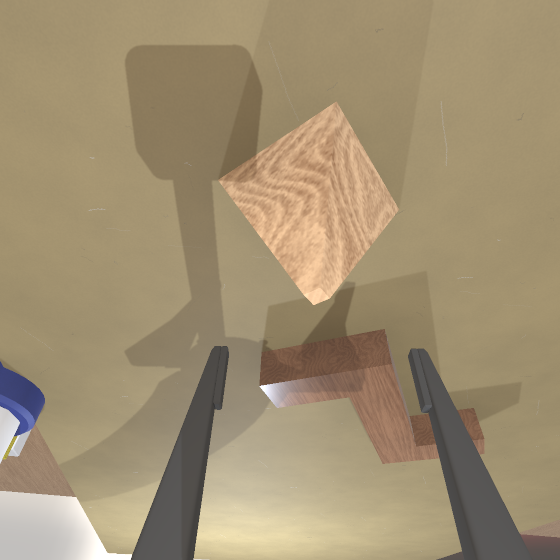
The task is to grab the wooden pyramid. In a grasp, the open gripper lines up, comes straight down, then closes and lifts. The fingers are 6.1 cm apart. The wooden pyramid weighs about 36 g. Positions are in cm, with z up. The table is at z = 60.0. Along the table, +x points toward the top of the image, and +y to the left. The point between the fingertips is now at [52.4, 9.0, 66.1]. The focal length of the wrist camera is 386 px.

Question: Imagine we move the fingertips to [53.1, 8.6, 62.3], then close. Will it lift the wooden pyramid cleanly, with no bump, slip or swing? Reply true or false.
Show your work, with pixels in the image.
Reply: Open fingertips: [249, 257] and [404, 258]
Their height above the table: 2.3 cm
Way in: clear.
The fingers overlap it by 1.9 cm from their tips.
They meet a corner or a slope.
That's too steep for friction to hold.
Answer: false
